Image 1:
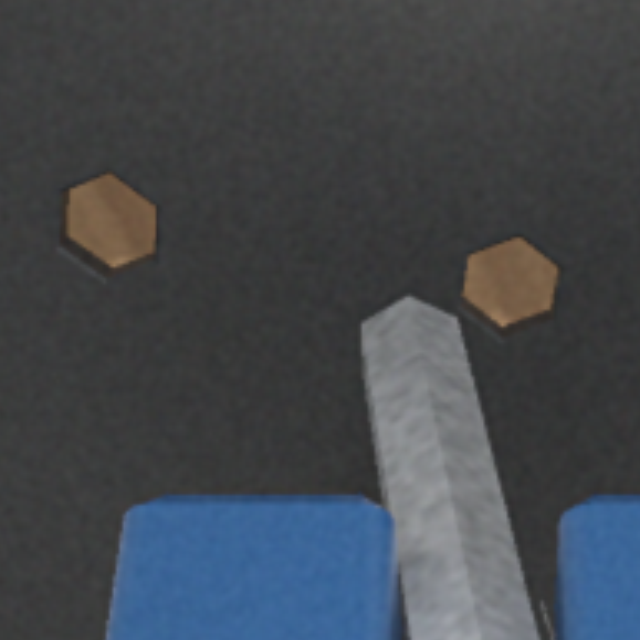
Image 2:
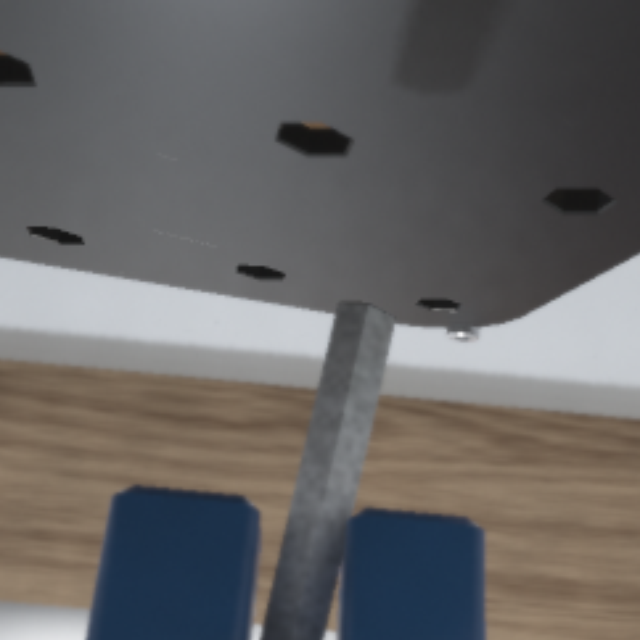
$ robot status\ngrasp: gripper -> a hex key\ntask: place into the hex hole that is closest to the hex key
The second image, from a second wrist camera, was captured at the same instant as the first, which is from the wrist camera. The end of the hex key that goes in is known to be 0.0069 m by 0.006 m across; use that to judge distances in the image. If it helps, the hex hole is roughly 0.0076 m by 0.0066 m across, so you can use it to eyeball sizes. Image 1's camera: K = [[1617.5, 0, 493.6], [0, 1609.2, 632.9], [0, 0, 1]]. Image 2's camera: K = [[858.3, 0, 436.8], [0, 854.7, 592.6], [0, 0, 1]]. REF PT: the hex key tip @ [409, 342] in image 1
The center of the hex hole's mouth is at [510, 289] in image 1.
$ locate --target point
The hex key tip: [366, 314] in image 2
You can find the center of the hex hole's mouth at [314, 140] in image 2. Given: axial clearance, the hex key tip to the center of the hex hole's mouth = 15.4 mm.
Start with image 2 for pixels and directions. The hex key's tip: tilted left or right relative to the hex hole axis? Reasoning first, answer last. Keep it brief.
Tip at [366, 314]
30 mm back along its center line: [300, 599]
If it were straight, that would be at [341, 605]
The difference has a component of 41.2 px left
At about 9.97 px/mm, that's 41.2 / 9.97 = 4.1 mm
Its rear end leans asin(4.1 / 30) = 8° that way, so its tip points right
=> right
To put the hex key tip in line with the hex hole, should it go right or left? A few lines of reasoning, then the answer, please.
Tip at [366, 314], hex hole at [314, 140]
Gap along the axis ≈ 15.4 mm
Pushed straight in, it lands at [379, 159]
Its miss has a component of 66.5 px right
Scale that way ≈ 10.24 px/mm
Offset = 66.5 / 10.24 = 6.5 mm
=> left
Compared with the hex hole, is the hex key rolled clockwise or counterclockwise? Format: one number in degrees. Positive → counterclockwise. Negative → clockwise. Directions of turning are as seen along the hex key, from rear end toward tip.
9
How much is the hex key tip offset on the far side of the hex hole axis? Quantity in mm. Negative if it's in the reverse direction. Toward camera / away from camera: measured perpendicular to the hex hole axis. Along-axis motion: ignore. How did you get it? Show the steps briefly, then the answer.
Image 2: tip at [366, 314], hex hole at [314, 140]
Image 1: tip at [409, 342], hex hole at [510, 289]
Let g be the gap along the axis, d the offset away from image 2's camera, and s the offset to the right in image 2
s ≈ 6.5 mm
In image 2 it looks 14.8 mm out along the axis: 0.92 g + 0.39 d - 0.01 s = 14.8
In image 1 it looks 3.1 mm out along the axis: 0.32 g - 0.95 d - 0.02 s = 3.1
Solving: g = 15.4 mm, d = 1.8 mm
=> 1.8
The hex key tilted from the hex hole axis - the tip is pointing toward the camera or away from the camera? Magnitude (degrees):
away, 9°
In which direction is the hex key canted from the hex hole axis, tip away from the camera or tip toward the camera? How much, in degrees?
away, 9°
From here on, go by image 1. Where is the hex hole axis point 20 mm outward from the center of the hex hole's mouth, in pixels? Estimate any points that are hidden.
[513, 396]
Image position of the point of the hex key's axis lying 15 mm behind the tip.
[435, 474]
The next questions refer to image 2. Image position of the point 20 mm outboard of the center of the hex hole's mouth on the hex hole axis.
[297, 347]
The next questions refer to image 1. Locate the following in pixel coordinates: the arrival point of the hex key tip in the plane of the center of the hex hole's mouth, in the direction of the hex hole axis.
[418, 265]
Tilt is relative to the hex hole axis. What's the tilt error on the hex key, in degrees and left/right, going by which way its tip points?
9° left
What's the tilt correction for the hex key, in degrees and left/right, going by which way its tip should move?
9° right
